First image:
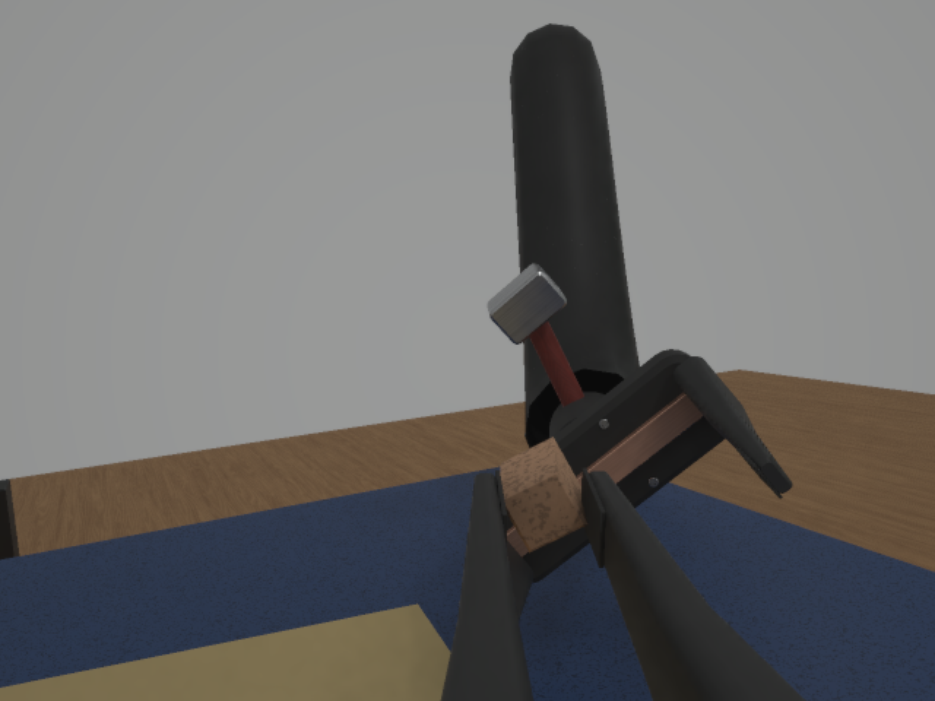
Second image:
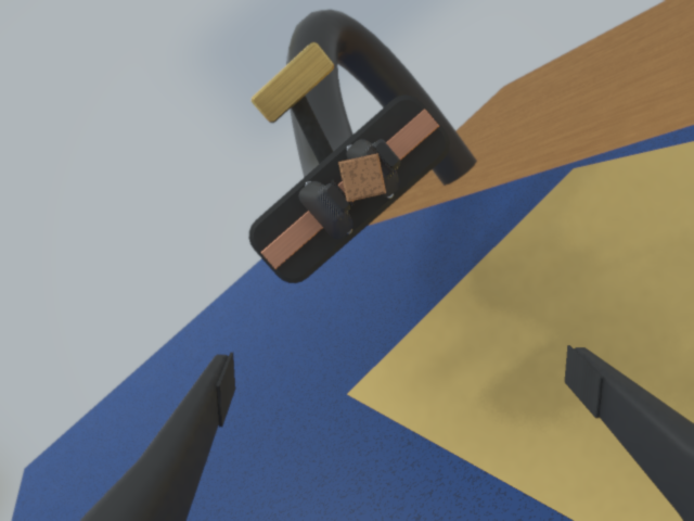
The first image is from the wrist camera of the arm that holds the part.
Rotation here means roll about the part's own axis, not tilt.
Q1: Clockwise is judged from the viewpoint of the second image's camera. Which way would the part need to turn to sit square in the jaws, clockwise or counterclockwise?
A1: Counterclockwise
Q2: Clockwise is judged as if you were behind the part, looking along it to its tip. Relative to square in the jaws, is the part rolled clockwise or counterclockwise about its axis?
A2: Counterclockwise
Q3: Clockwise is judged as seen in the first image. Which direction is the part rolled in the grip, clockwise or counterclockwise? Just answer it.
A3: Counterclockwise
